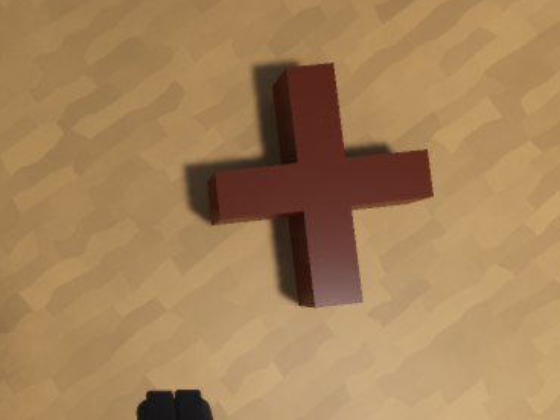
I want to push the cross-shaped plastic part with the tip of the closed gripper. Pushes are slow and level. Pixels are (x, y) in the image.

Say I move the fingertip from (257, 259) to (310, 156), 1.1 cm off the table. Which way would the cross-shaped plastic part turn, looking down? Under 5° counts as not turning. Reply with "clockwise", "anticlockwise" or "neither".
clockwise
